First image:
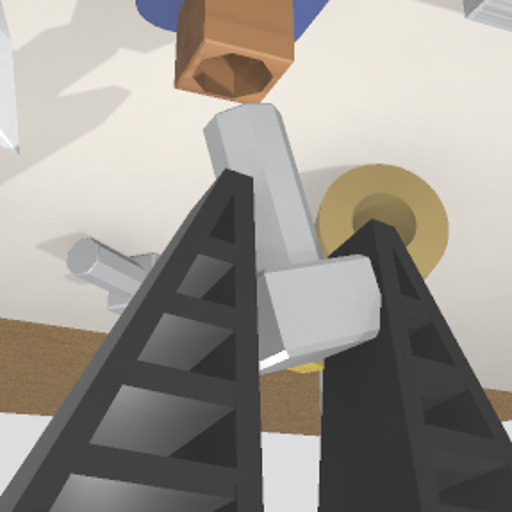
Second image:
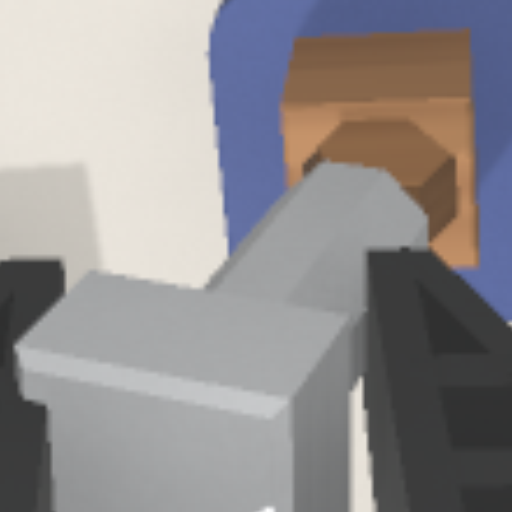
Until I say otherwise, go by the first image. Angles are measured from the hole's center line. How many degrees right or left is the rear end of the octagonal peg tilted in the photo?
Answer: 15° right.
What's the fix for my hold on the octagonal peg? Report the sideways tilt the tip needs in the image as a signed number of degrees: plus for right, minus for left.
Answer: 15°
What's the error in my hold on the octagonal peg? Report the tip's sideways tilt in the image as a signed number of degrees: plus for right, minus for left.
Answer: -15°
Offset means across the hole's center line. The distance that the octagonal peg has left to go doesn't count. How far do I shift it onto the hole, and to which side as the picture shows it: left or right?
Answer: 1.6 mm to the left
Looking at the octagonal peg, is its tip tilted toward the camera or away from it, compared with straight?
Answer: toward
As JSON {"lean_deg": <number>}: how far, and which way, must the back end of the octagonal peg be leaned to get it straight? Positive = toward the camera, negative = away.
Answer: {"lean_deg": 6}
